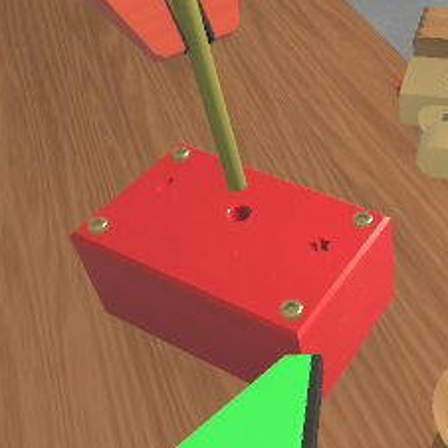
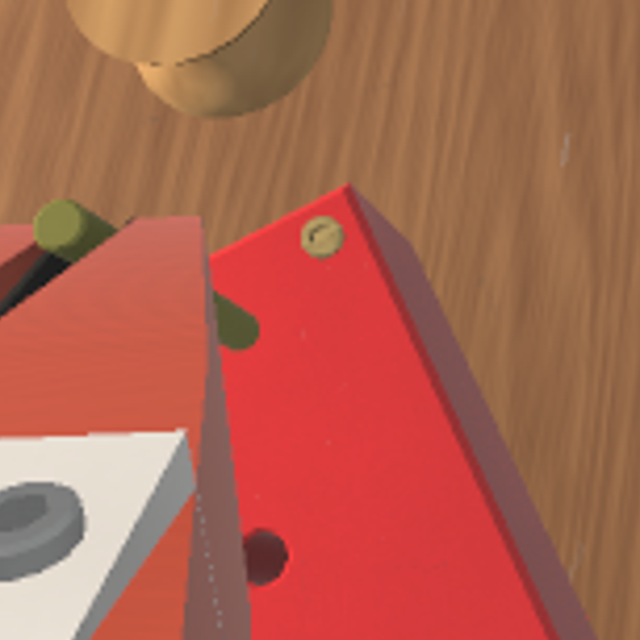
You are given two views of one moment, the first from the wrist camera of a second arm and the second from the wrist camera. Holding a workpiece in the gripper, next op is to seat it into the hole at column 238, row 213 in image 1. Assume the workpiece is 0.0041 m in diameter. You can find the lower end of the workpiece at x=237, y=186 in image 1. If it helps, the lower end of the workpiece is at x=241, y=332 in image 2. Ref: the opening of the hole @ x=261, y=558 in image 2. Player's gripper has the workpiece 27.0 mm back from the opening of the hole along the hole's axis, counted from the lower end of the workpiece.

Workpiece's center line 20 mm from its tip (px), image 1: x=216, y=112
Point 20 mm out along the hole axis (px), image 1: x=224, y=154
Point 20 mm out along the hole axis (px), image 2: x=197, y=548
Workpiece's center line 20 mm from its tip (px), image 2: x=174, y=292
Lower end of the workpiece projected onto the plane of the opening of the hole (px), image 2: x=318, y=373
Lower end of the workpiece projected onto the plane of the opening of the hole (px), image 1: x=256, y=268
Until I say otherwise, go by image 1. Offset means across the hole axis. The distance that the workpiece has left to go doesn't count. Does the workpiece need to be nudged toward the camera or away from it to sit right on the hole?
Away from it
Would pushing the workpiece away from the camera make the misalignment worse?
No
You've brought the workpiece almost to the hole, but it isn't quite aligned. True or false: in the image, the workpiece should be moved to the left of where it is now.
True
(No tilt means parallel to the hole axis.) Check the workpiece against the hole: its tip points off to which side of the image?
Right
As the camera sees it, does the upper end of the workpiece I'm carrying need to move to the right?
Yes
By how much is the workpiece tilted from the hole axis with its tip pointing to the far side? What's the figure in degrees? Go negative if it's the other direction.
0.4
